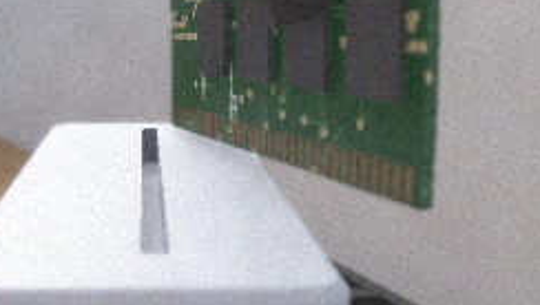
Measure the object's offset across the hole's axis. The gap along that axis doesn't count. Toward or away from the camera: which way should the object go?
Toward the camera
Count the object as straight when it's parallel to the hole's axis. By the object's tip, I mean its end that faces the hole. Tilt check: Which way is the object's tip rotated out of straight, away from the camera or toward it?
The tip is rotated 2° toward the camera.
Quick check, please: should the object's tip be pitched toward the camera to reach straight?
No
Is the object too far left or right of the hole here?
right
